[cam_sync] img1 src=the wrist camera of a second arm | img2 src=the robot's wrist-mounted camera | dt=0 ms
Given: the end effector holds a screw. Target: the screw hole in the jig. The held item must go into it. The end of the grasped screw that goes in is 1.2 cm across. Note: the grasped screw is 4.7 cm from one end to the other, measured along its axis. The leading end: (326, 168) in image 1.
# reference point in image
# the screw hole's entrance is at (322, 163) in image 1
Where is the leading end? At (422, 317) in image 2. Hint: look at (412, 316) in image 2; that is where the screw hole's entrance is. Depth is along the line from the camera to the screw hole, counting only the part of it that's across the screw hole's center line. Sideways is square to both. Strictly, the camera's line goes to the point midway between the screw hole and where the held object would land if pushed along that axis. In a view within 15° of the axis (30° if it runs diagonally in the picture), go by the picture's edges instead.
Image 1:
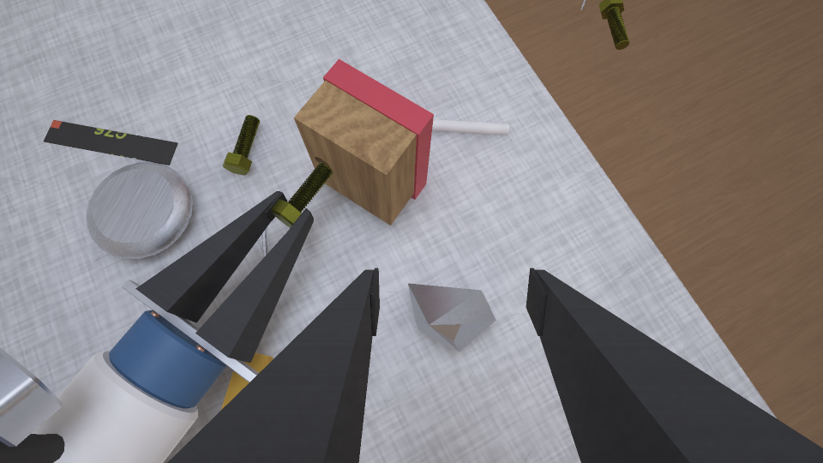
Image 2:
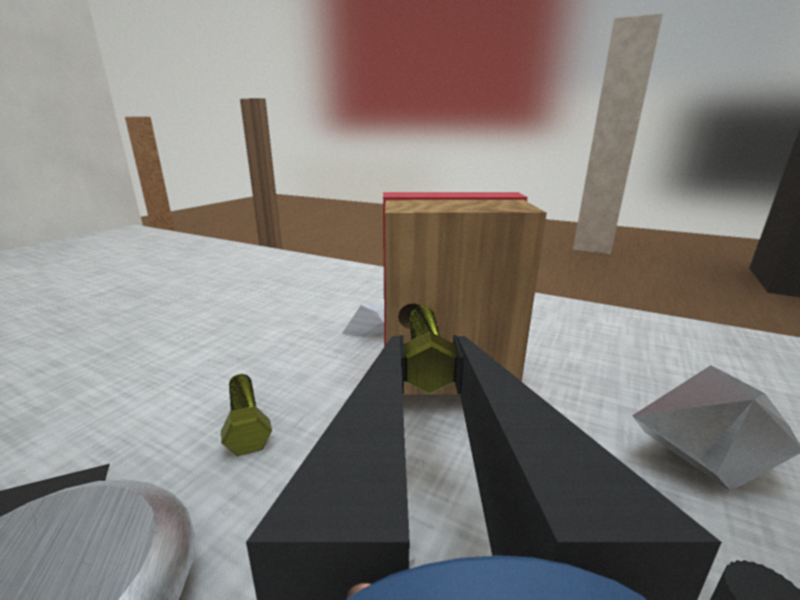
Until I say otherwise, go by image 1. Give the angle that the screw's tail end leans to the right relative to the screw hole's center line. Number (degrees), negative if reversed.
-1
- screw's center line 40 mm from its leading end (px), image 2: (429, 360)
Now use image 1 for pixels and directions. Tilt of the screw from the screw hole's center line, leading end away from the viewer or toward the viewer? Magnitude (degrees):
away, 1 degree
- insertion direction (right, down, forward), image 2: [-0.01, -0.40, 0.92]
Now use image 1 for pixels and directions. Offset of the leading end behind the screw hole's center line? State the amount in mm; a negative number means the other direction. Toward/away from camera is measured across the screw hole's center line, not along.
-2
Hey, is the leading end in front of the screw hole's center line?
yes
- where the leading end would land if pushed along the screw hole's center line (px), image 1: (327, 166)
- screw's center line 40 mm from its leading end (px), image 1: (289, 213)
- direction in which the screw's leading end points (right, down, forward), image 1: [0.56, -0.78, 0.28]
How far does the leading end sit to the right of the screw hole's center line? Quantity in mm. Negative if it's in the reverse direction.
4
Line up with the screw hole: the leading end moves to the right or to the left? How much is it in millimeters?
left, 4 mm
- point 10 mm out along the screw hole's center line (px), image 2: (413, 326)
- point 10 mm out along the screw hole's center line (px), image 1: (314, 174)
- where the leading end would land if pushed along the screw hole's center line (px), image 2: (421, 315)
